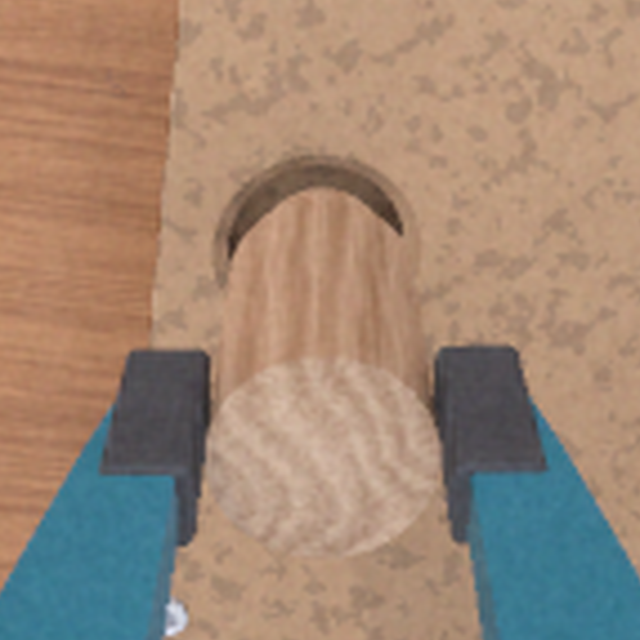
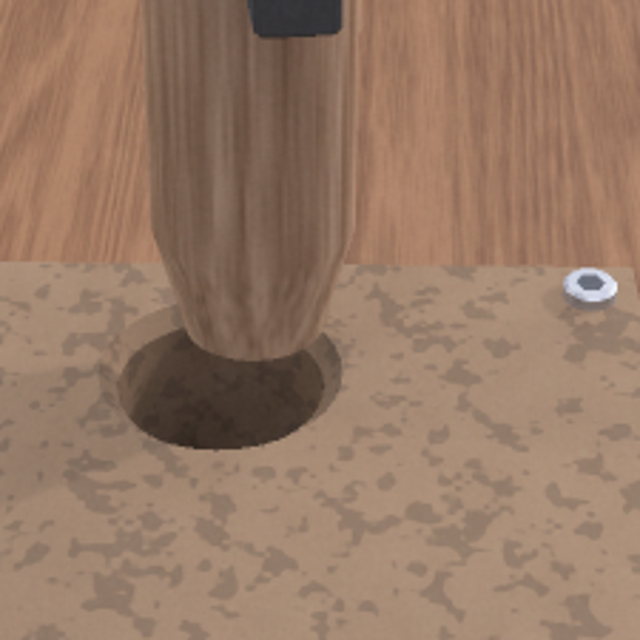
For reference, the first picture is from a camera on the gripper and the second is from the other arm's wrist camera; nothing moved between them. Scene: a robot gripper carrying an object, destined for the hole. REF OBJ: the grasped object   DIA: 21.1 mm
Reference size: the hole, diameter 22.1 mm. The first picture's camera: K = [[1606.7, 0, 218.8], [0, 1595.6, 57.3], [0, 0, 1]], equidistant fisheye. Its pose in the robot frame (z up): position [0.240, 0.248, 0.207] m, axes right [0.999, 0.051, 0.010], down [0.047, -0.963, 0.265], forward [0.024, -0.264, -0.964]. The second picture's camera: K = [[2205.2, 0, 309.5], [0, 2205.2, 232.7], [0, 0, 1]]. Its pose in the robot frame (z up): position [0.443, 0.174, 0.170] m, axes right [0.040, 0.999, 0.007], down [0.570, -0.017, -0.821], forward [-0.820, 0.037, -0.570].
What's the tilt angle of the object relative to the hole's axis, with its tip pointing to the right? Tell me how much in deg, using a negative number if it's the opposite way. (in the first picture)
4
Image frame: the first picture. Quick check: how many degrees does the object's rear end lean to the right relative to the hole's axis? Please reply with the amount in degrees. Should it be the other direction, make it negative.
-4
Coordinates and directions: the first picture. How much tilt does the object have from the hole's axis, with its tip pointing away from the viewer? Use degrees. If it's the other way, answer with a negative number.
1
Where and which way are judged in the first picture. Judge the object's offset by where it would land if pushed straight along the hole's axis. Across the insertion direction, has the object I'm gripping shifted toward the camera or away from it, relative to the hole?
It has shifted toward the camera.
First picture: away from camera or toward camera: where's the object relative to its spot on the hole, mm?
toward camera, 3.6 mm
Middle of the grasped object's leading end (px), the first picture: x=321, y=245
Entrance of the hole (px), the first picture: x=317, y=253
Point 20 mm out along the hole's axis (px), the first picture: x=329, y=320
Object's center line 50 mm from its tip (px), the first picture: x=322, y=450
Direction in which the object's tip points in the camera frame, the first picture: [0.06, -0.26, 0.96]
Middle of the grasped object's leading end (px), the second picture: x=254, y=321
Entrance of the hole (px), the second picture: x=220, y=370
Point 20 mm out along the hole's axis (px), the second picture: x=217, y=216
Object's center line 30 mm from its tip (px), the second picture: x=250, y=66
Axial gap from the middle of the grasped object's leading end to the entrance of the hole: 6.3 mm
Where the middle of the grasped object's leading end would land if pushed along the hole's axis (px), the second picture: x=254, y=368
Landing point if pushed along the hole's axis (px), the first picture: x=318, y=226
